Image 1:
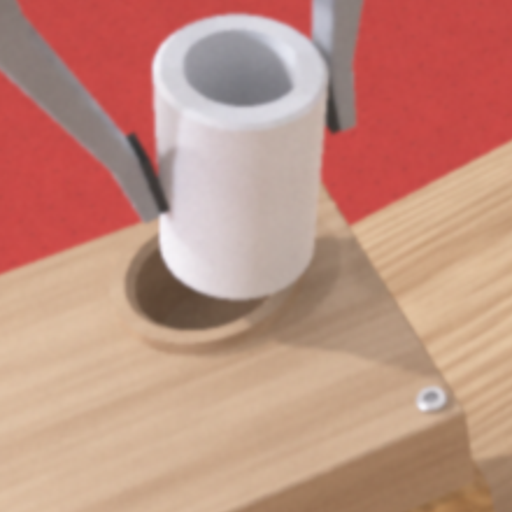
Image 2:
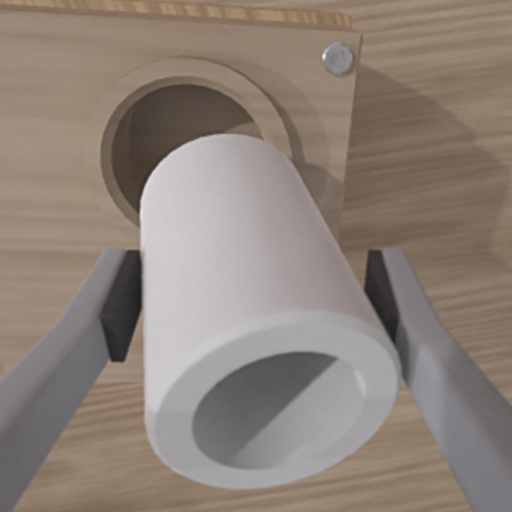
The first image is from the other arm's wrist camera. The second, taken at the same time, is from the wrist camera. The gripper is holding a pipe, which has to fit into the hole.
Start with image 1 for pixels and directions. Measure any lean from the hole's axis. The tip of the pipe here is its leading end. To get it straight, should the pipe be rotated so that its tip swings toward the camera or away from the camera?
Toward the camera
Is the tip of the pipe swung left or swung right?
It's swung left.
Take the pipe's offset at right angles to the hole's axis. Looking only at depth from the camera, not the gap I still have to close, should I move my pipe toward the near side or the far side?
Toward the far side.
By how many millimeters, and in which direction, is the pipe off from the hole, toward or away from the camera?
5 mm toward the camera
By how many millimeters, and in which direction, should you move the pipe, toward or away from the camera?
5 mm away from the camera
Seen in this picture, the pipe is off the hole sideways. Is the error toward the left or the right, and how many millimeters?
Toward the right, 9 mm
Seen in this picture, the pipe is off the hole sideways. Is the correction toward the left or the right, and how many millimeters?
Toward the left, 9 mm
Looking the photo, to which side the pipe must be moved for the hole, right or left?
Left
